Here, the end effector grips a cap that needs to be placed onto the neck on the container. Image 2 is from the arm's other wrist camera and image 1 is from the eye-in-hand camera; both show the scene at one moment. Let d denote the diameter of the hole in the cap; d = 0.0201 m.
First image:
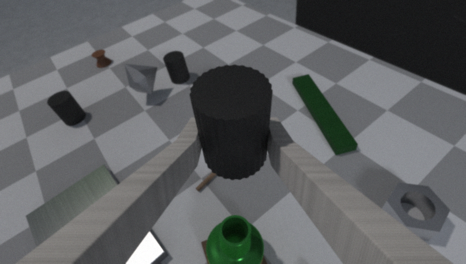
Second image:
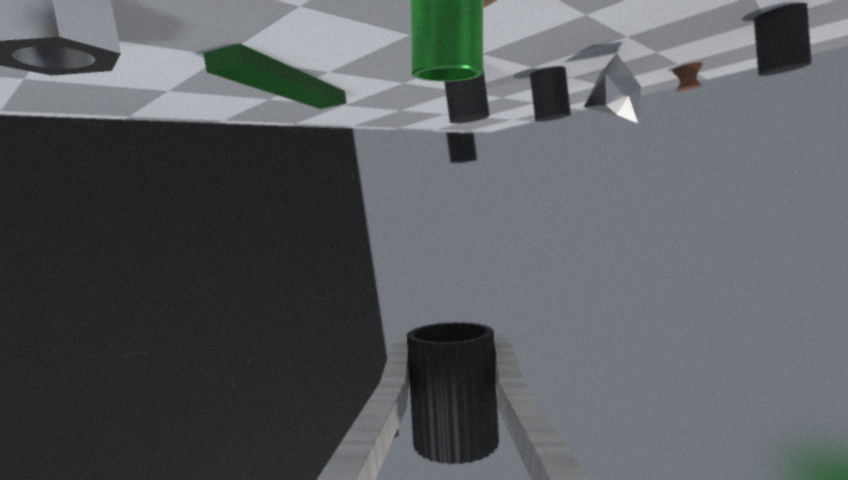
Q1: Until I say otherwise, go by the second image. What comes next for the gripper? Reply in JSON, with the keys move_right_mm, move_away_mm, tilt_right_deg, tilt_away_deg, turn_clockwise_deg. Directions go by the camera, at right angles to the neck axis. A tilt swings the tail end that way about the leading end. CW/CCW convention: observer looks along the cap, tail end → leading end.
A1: {"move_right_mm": 0.0, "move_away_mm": 0.0, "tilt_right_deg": -2, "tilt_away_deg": 4, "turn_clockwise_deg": 0}
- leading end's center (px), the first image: x=235, y=152
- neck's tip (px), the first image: x=235, y=229
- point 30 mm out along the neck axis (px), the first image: x=235, y=203
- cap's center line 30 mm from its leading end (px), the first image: x=231, y=92
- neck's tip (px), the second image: x=447, y=74
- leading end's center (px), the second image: x=450, y=332
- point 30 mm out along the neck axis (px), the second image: x=448, y=192
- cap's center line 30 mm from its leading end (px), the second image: x=455, y=438
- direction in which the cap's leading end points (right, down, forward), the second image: [-0.06, -1.00, -0.06]
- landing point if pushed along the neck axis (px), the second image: x=447, y=74
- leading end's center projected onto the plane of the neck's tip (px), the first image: x=235, y=229

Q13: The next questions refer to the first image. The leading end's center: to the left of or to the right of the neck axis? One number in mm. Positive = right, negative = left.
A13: 0.0

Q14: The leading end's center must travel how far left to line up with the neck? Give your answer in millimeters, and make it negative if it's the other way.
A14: 0.0
